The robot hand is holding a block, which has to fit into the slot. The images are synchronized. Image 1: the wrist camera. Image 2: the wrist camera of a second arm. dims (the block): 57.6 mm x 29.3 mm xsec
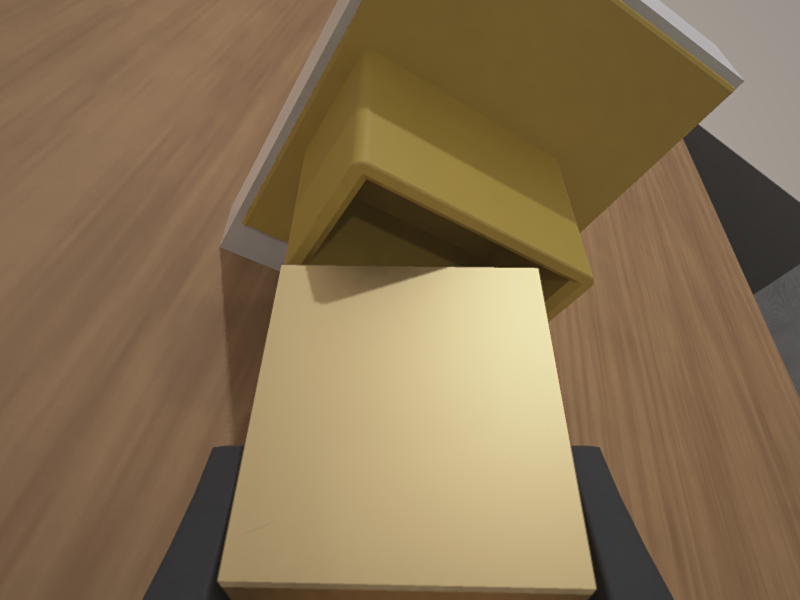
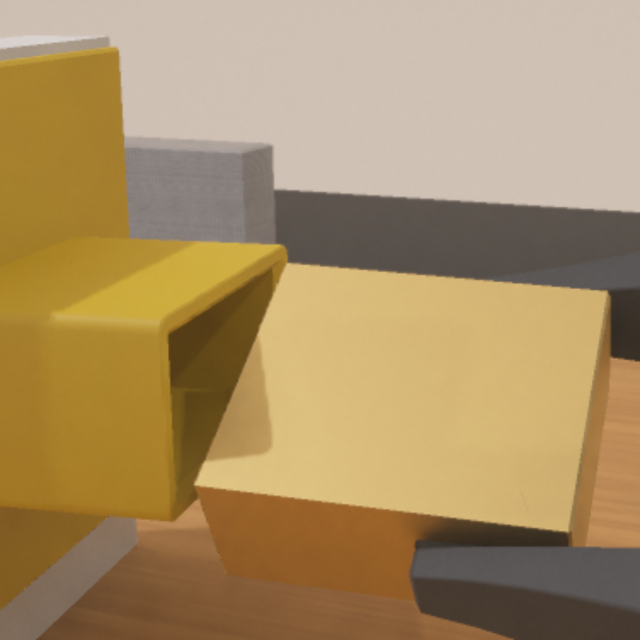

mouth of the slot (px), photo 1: [440, 278]
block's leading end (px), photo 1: [408, 306]
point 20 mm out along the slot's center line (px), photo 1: [444, 341]
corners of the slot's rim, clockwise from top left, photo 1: [366, 184], [571, 285], [496, 350], [305, 271]
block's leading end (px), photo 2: [255, 412]
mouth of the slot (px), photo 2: [235, 370]
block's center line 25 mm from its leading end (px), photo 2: [373, 426]
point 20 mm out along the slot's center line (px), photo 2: [327, 375]
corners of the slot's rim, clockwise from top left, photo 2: [172, 338], [280, 268], [284, 394], [180, 492]
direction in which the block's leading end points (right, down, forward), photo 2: [-0.98, -0.08, 0.20]
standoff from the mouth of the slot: 6 mm
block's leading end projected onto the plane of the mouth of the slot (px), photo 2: [228, 410]
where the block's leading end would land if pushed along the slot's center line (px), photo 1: [408, 289]
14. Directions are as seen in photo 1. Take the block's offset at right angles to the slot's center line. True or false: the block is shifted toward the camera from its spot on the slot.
False
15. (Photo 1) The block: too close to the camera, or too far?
Too far
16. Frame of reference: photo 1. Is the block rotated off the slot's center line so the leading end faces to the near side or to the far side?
near side
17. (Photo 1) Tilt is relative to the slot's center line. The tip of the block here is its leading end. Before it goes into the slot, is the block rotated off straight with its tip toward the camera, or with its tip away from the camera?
It's rotated with its tip toward the camera.
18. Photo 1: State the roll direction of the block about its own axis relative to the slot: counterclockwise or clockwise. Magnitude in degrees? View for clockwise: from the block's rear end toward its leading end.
counterclockwise, 32°
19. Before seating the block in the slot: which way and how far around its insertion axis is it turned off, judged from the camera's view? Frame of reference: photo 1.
counterclockwise 32°
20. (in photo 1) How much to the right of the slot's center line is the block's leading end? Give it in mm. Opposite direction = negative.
-8
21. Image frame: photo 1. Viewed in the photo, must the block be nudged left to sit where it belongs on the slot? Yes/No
No
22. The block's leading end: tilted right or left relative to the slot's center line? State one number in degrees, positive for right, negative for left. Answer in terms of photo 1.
+1
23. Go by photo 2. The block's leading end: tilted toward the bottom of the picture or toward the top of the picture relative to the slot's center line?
up
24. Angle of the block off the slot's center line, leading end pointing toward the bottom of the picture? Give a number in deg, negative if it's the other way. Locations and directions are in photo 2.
-2
